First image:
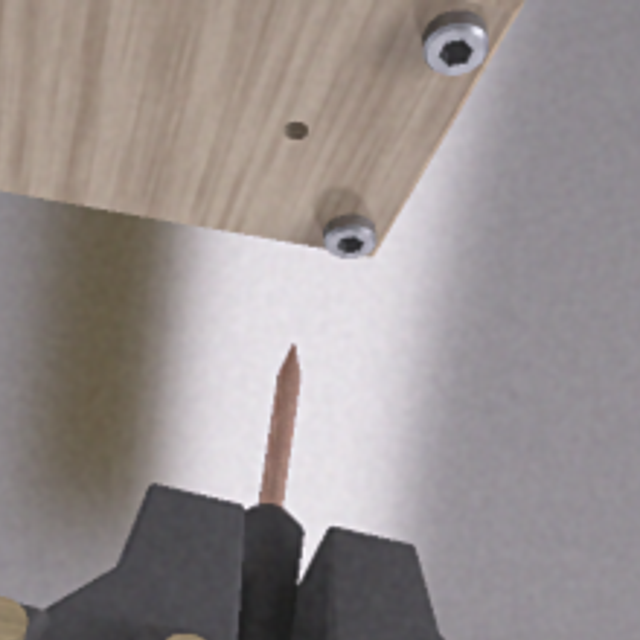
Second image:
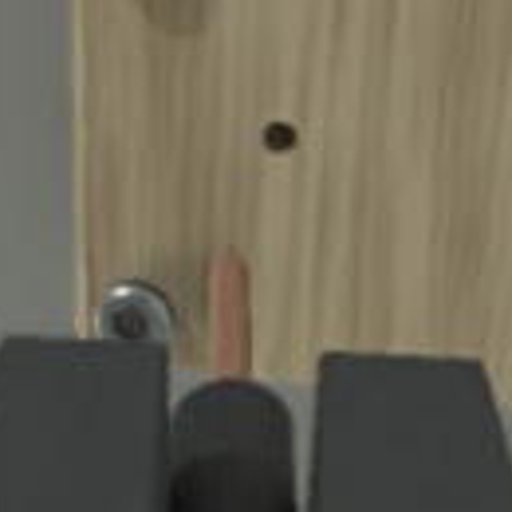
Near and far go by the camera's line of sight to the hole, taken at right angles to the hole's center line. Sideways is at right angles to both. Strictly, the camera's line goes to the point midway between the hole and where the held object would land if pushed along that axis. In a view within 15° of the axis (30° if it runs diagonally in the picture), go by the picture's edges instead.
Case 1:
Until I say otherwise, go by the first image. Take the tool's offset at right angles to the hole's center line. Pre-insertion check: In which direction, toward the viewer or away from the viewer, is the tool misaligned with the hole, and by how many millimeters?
Away from the viewer, 3 mm
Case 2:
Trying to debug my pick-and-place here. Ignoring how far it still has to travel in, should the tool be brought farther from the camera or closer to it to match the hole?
Closer
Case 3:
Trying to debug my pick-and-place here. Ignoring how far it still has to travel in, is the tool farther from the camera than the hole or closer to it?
Farther
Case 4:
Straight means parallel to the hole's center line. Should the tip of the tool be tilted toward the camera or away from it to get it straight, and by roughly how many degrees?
Toward the camera, 6°
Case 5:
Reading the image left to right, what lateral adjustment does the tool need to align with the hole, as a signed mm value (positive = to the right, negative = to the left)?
+1 mm
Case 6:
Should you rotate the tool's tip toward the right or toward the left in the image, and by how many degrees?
Toward the left, 8°
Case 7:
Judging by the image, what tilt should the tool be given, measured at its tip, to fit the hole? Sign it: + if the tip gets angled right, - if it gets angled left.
-8°
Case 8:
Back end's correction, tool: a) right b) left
a
